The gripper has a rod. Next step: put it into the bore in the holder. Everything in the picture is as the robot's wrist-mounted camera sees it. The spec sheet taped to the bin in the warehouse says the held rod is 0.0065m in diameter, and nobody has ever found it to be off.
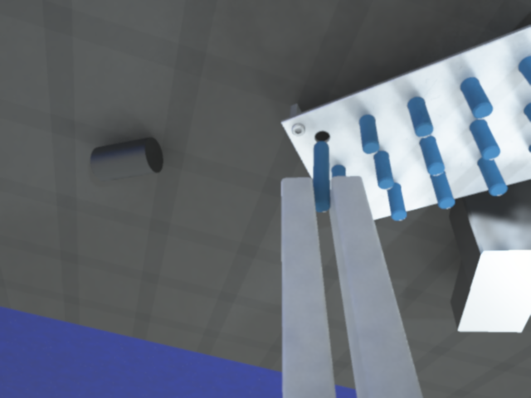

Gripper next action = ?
It's lined up and straight, so slide it straight in.
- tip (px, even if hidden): [321, 146]
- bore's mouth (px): [322, 137]
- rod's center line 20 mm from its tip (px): [321, 178]
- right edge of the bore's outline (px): [330, 137]
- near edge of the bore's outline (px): [322, 130]
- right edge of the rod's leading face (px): [327, 146]
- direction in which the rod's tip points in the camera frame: [0.10, -0.69, 0.72]
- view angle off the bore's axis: 35°
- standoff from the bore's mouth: 6.2 mm
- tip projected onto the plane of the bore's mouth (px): [321, 138]
